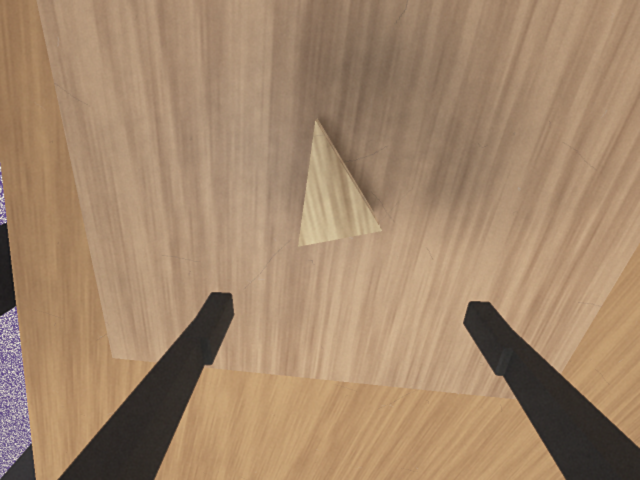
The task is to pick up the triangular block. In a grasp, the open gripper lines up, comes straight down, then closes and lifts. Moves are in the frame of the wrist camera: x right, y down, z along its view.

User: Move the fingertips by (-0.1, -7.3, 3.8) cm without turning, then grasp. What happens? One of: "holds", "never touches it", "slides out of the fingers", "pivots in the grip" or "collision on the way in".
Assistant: holds

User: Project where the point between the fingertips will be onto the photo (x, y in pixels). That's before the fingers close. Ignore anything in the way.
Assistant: (339, 133)

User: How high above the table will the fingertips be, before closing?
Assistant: 1.2 cm
